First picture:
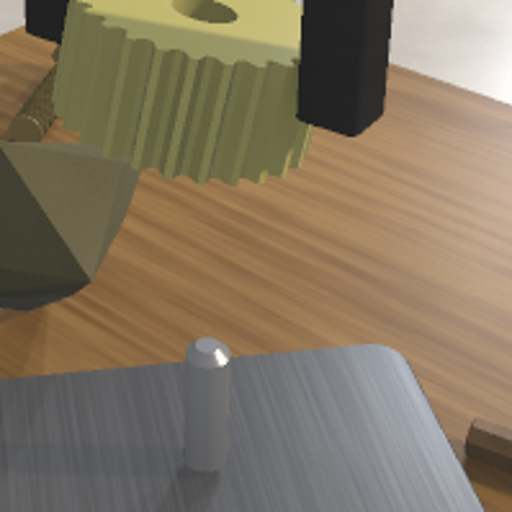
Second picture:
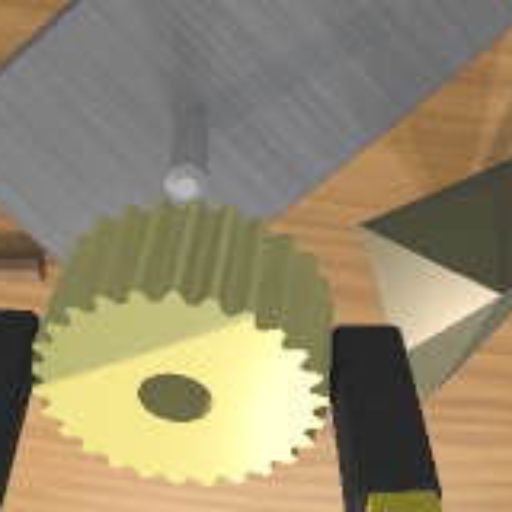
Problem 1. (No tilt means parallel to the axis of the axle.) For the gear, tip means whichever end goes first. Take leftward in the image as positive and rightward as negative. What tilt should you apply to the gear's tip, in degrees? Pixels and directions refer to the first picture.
-10.8°
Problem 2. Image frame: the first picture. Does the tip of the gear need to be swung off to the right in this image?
Yes.
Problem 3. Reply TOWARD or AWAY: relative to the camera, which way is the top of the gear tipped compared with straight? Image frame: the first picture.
AWAY
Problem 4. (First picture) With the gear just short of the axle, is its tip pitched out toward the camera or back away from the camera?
Out toward the camera
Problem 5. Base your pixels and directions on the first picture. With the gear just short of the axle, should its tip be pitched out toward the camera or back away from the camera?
Back away from the camera
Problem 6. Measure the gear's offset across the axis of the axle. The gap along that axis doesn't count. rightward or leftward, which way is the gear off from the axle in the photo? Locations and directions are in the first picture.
leftward
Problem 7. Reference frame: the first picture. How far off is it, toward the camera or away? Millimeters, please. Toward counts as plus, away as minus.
+3 mm
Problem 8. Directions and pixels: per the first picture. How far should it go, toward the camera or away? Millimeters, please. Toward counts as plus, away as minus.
-3 mm
